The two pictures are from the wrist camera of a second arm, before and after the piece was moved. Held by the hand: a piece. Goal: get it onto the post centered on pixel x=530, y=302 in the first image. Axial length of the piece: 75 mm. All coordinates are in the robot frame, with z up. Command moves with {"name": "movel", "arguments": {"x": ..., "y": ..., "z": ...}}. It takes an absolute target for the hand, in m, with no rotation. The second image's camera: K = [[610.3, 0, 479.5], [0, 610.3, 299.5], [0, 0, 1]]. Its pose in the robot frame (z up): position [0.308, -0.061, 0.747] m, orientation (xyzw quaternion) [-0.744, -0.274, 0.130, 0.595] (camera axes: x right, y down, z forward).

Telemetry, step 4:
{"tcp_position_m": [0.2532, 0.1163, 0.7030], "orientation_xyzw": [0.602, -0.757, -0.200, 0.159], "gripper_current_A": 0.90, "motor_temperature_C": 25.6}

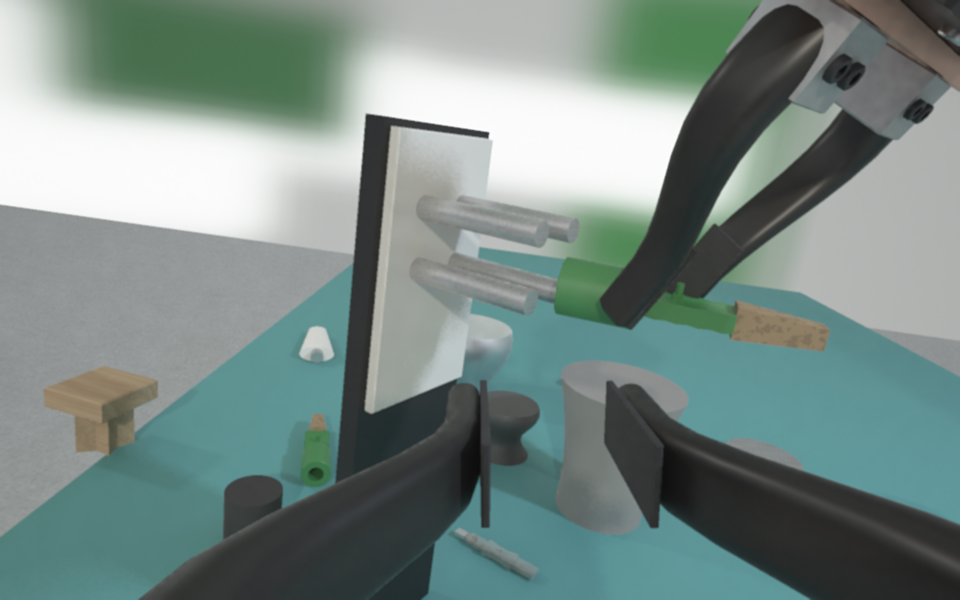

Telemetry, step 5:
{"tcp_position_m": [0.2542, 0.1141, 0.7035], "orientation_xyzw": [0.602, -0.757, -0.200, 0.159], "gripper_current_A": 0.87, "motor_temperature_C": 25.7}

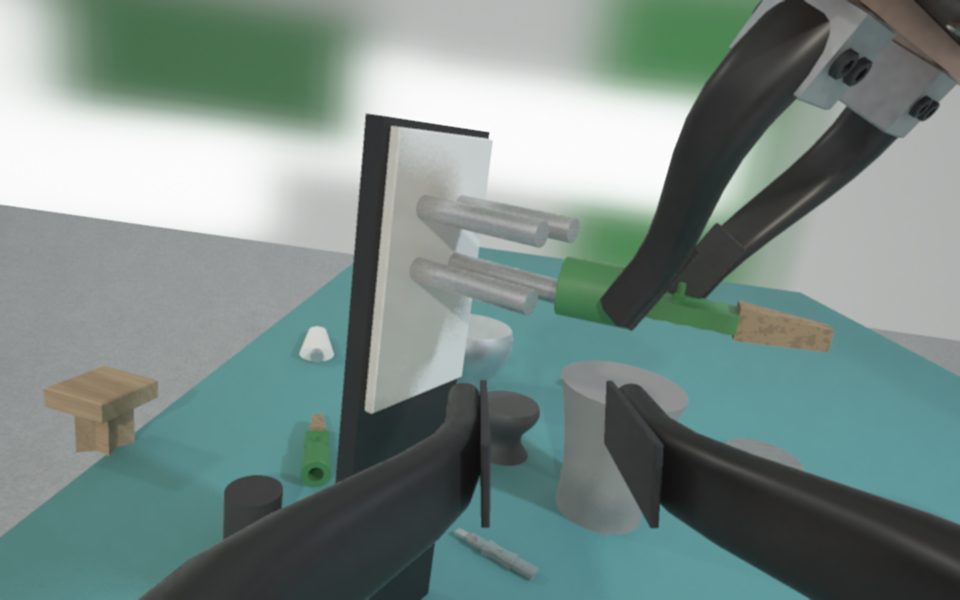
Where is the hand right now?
[0.2542, 0.1141, 0.7035]
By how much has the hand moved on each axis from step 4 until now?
[0.0010, -0.0022, 0.0005]
